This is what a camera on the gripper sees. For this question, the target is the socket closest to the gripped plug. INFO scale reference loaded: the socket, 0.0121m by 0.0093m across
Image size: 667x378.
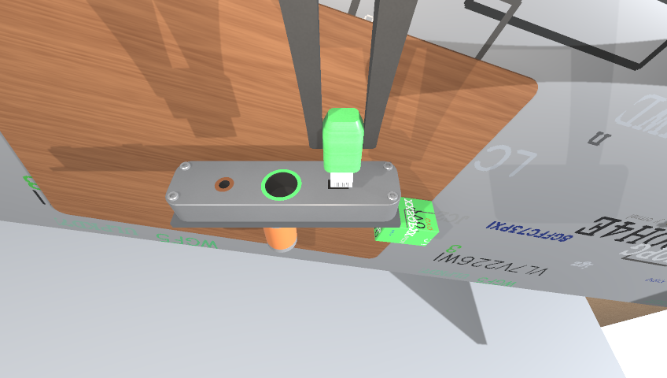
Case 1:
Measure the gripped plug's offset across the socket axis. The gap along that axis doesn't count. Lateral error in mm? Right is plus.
2 mm
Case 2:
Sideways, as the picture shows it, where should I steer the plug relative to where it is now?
Further left
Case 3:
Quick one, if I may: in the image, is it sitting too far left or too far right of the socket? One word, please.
right
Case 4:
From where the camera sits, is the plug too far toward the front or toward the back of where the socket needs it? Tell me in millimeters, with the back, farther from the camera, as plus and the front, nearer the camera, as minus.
-6 mm
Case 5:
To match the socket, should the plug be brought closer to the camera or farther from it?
Farther
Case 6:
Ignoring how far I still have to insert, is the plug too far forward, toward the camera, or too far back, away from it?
It's too far forward.
